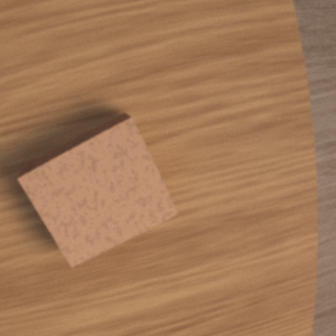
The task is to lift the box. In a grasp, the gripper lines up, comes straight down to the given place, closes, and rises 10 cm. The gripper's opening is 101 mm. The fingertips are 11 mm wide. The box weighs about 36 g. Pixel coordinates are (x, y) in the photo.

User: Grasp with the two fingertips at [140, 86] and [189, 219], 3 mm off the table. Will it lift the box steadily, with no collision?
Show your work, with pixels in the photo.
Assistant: Way in: clear.
Between the pads: nothing. They close 4 mm to the side of it.
Answer: No
